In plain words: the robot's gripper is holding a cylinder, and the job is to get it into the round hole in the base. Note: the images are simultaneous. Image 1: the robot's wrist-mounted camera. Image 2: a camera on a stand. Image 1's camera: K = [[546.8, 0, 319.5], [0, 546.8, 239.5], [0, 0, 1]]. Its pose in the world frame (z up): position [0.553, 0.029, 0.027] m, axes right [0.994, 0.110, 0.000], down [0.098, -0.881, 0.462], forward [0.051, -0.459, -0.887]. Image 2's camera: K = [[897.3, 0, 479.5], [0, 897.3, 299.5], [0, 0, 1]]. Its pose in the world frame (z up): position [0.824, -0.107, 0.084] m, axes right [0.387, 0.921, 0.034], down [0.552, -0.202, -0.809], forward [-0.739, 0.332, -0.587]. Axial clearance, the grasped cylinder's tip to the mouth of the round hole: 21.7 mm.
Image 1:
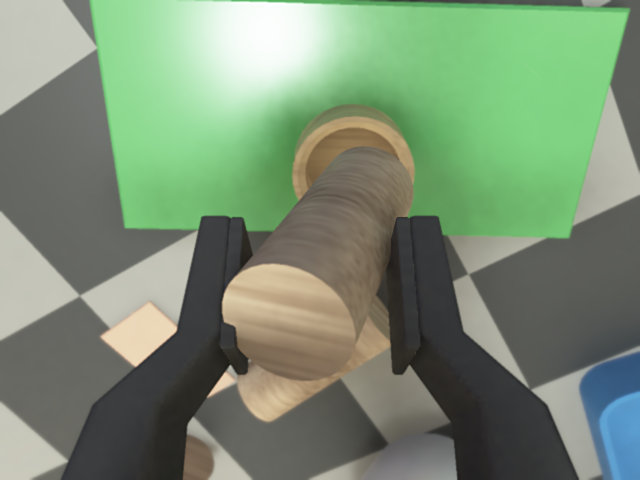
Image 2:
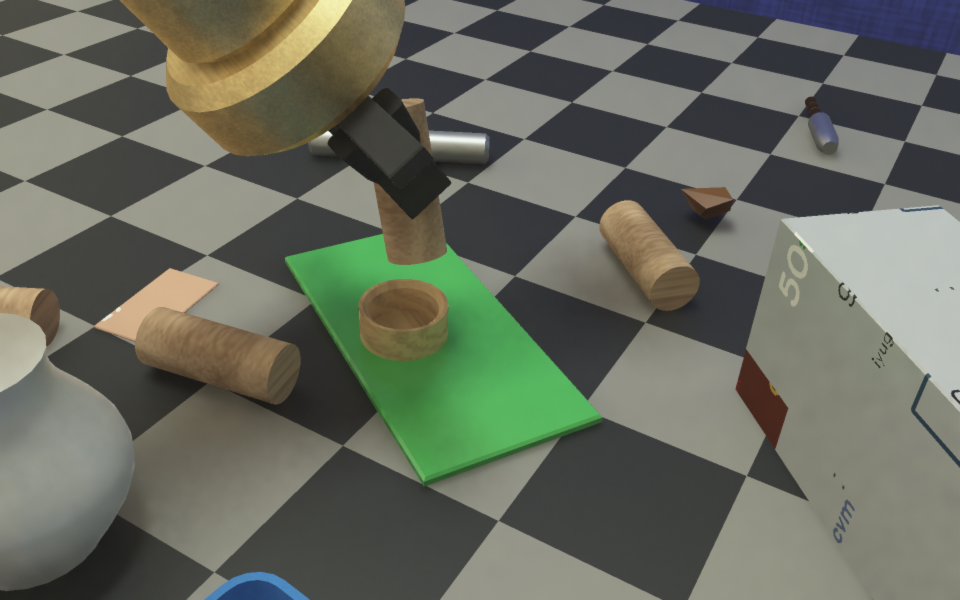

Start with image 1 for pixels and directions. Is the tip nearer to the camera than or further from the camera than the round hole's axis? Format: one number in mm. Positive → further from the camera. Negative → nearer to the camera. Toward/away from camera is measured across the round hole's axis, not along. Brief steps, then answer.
Image 1: tip at (367, 190), round hole at (353, 176)
Image 2: tip at (417, 254), round hole at (403, 304)
Let g be the gap along the axis, d the offset away from image 1's camera, and s the offset to the right in image 1
s ≈ 2.9 mm
In image 1 it looks 3.7 mm out along the axis: 0.36 g + 0.93 d - 0.02 s = 3.7
In image 2 it looks 17.6 mm out along the axis: 0.81 g - 0.34 d - 0.48 s = 17.6
Solving: g = 21.6 mm, d = -4.3 mm
Answer: -4.3
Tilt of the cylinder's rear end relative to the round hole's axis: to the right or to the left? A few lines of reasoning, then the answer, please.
Tip at (367, 190)
50 mm back along its center line: (294, 313)
If it were straight, that would be at (392, 316)
The difference has a component of 97.4 px to the left
At about 6.48 px/mm, that's 97.4 / 6.48 = 15.0 mm
Its rear end leans asin(15.0 / 50) = 17° that way, so its tip points to the right
Answer: Left
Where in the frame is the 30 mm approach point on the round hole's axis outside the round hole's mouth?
(360, 225)
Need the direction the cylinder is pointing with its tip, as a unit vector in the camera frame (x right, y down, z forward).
[0.30, -0.46, 0.83]
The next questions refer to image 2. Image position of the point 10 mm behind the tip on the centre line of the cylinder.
(412, 227)
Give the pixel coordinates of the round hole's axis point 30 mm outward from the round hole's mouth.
(402, 235)
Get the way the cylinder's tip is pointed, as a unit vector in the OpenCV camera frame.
[0.13, 0.92, 0.36]
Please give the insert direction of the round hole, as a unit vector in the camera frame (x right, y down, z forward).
[-0.03, 0.81, 0.59]
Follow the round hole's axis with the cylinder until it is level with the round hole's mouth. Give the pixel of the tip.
(417, 303)
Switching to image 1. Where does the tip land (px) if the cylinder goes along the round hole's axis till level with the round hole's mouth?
(361, 159)
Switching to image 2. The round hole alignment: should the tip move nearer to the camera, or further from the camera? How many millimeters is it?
0.3 mm nearer
